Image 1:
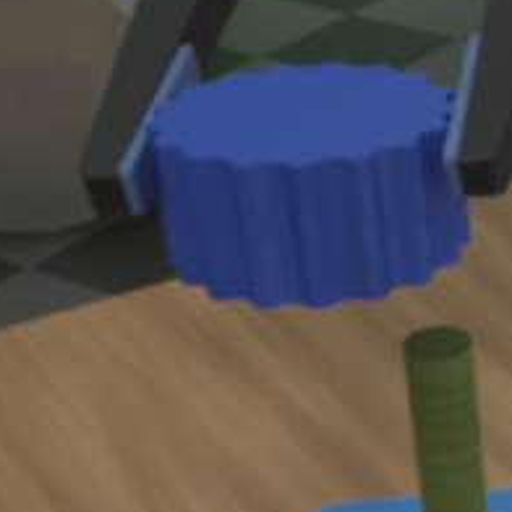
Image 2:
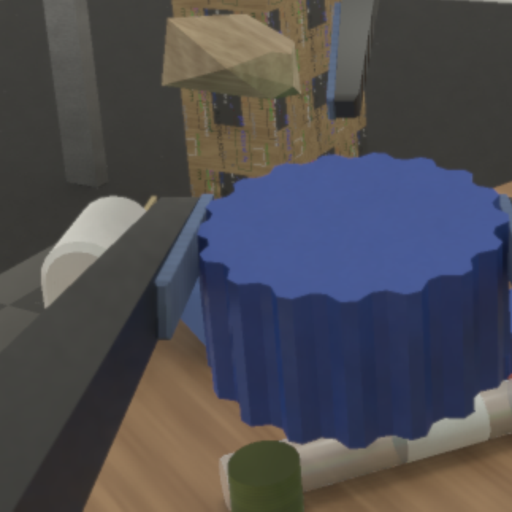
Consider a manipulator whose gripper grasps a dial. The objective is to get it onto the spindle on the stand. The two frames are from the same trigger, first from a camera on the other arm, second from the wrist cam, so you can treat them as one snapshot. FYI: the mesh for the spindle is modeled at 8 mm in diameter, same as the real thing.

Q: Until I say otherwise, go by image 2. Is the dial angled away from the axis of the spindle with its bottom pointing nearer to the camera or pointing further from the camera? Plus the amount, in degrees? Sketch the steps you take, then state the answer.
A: If it were straight, the dial would be seen about 60° from end-on
It's seen about 56° from end-on
Its top leans 60 - 56 = 4° nearer to the camera, so its bottom points further from the camera
Answer: 4° further

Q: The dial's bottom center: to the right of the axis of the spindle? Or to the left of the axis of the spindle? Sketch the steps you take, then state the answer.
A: Bottom at (358, 347), spindle at (263, 462)
Gap along the axis ≈ 12.9 mm
Pushed straight on, it lands at (365, 453)
Its miss has a component of 102.5 px to the right
Scale that way ≈ 9.13 px/mm
Offset = 102.5 / 9.13 = 11.2 mm
Answer: right
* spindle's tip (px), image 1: (437, 343)
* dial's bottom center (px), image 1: (323, 245)
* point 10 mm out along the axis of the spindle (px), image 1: (429, 266)
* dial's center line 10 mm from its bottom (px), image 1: (312, 160)
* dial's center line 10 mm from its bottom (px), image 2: (354, 264)
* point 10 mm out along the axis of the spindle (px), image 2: (256, 380)
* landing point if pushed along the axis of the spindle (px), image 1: (338, 345)
